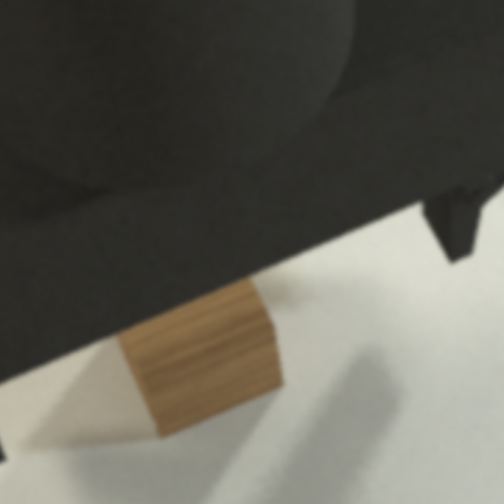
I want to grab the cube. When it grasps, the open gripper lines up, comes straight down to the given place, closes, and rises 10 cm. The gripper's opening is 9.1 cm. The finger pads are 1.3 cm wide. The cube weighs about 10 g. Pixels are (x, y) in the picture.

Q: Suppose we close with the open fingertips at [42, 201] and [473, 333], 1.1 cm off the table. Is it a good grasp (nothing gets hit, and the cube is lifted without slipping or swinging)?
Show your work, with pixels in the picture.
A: Way in: clear.
The fingers overlap it by 1.5 cm from their tips.
They meet a corner or a slope.
That's too steep for friction to hold.
Answer: No
